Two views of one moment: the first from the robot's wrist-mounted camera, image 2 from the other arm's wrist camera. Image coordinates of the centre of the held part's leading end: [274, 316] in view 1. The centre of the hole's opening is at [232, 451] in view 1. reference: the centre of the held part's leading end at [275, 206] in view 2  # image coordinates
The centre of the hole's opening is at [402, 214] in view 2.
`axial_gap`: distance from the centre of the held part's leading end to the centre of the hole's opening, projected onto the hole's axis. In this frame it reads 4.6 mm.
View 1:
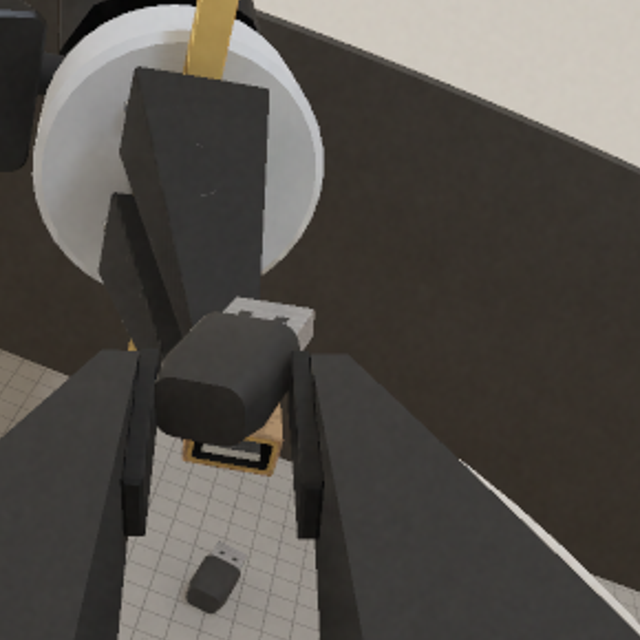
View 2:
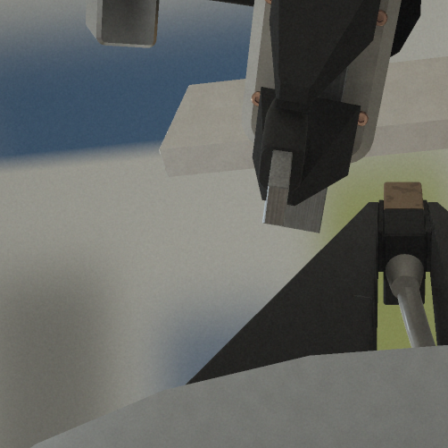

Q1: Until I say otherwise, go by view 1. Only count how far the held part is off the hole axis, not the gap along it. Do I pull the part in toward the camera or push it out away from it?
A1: Push it out away from the camera, 27 mm.
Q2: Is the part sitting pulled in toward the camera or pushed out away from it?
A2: Pulled in toward the camera, 27 mm.
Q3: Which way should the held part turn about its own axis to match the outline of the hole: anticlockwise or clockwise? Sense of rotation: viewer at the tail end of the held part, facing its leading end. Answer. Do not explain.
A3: clockwise
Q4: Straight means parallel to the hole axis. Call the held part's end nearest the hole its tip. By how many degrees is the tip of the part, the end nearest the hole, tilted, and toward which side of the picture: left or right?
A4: 18.8° to the right
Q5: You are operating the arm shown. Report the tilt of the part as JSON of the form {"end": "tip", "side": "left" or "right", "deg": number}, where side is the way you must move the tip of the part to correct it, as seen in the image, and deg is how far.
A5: {"end": "tip", "side": "left", "deg": 18.8}
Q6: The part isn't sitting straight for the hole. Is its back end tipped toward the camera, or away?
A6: Toward
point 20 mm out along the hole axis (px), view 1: [232, 528]
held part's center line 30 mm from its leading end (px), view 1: [202, 406]
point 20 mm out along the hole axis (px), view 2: [400, 177]
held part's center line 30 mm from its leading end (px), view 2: [286, 120]
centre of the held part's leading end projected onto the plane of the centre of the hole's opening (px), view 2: [273, 216]
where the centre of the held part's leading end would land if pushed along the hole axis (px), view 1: [273, 302]
